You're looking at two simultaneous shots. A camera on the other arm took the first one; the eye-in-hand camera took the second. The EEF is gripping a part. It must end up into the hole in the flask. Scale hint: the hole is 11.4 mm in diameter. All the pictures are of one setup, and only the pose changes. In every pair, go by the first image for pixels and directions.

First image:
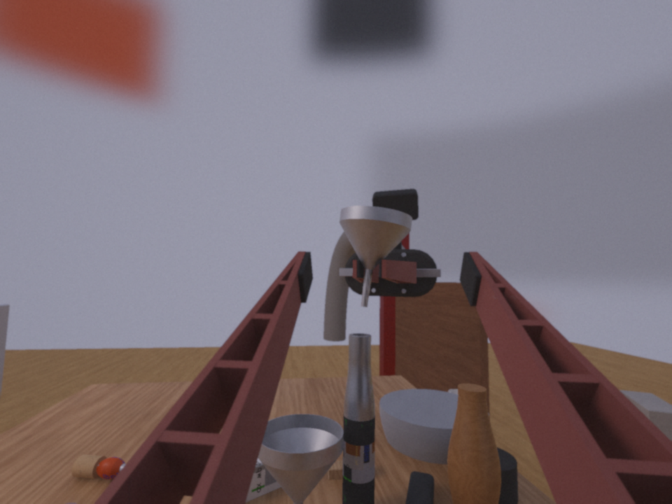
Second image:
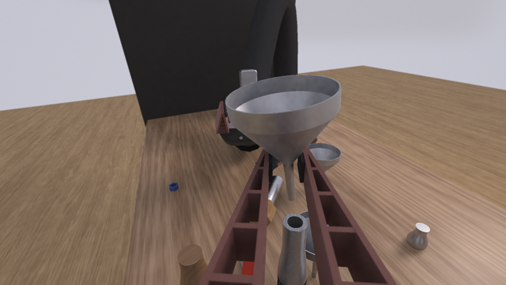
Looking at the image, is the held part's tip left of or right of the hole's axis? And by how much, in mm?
3.1 mm right
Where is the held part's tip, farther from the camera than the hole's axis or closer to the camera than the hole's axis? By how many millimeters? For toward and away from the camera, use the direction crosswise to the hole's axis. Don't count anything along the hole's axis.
0.5 mm closer
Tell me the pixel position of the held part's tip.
[364, 306]

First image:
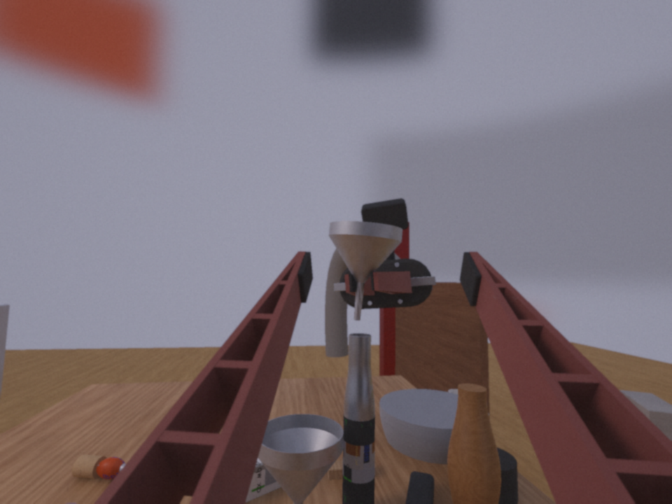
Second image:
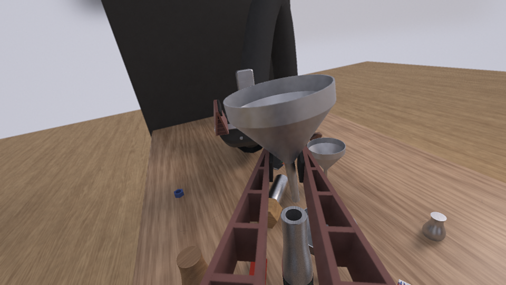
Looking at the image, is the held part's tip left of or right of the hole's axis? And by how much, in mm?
2.5 mm left
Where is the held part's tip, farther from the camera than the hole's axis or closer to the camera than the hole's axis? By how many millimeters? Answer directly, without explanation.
0.9 mm closer
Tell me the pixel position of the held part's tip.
[356, 320]

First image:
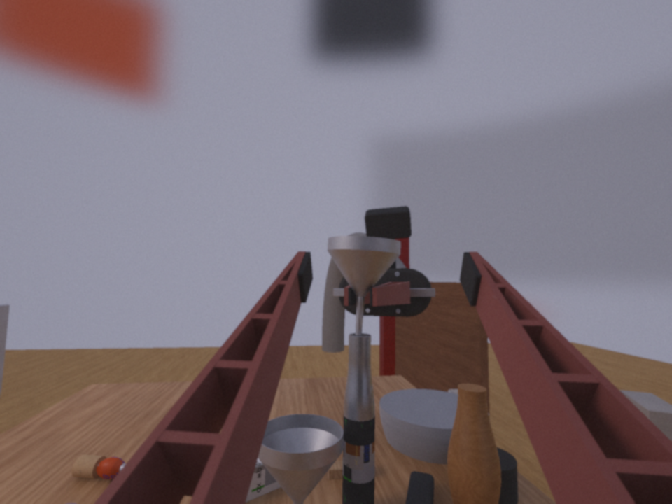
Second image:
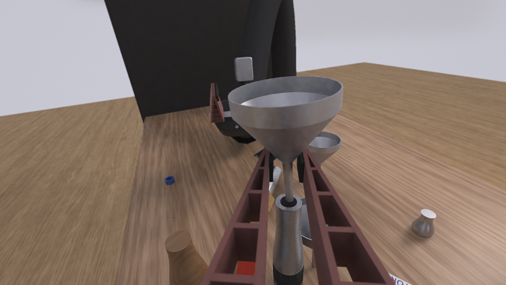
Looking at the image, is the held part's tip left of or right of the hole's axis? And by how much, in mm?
1.1 mm left
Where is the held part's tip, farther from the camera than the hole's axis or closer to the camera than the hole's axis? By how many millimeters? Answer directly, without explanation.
1.6 mm closer
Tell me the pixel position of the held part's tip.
[358, 334]

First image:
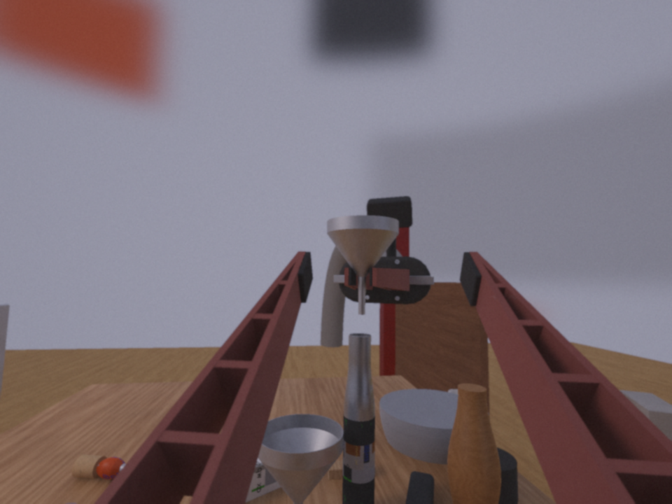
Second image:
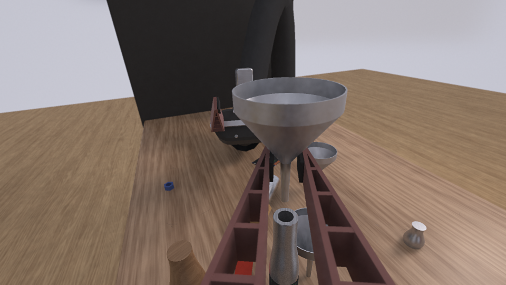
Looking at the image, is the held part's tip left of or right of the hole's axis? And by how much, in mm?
1.3 mm right
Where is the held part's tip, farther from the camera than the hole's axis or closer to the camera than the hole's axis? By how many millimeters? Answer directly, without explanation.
0.8 mm farther
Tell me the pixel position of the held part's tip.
[361, 314]

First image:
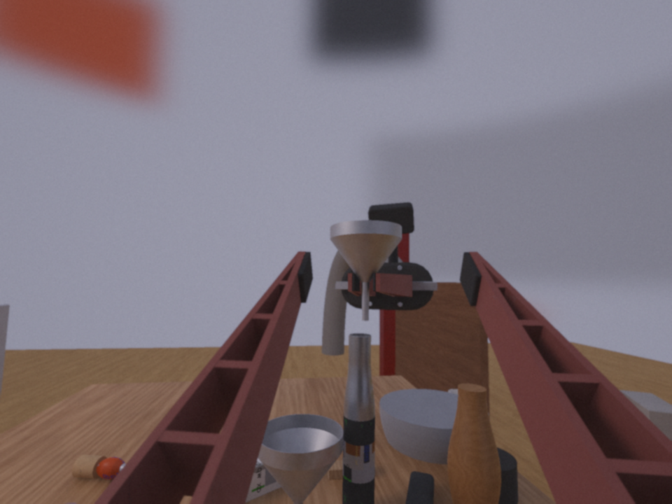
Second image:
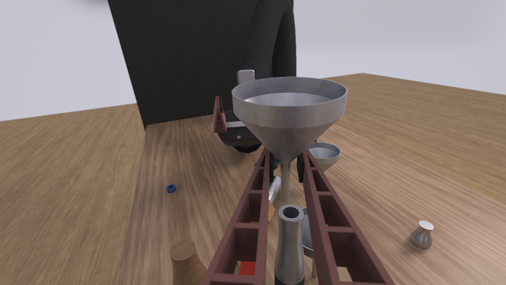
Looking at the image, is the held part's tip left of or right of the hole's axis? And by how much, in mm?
4.3 mm right
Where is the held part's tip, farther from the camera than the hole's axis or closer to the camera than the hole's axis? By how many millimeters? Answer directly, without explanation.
0.8 mm closer
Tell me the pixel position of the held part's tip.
[365, 320]
